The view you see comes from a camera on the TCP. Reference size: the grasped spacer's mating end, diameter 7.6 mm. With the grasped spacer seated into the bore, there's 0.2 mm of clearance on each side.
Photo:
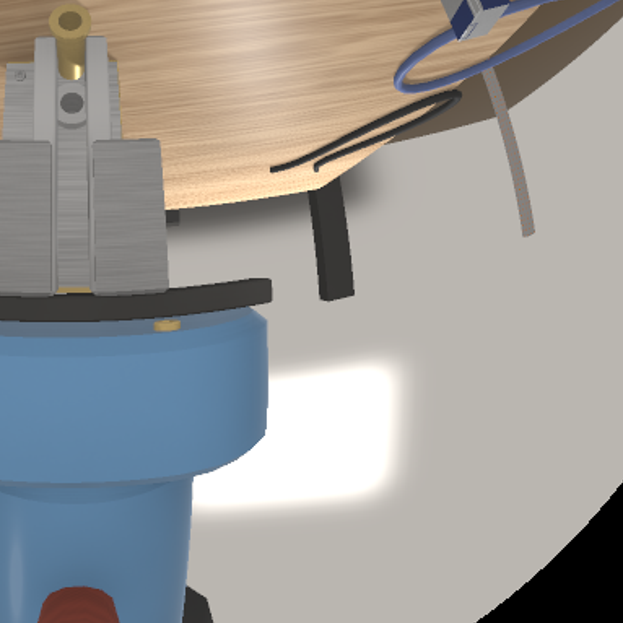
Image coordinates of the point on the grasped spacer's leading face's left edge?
[58, 68]
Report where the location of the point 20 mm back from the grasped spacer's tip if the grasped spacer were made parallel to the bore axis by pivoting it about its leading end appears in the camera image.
[70, 31]
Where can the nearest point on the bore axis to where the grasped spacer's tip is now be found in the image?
[71, 68]
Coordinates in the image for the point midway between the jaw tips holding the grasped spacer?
[70, 43]
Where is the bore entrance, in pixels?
[71, 103]
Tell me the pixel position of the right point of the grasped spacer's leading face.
[84, 68]
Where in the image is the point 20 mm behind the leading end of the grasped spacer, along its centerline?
[70, 29]
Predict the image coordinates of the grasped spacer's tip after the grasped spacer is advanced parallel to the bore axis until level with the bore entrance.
[71, 102]
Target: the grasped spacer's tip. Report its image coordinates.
[71, 68]
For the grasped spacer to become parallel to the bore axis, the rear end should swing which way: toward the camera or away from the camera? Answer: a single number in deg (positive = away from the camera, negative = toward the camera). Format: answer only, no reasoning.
-2
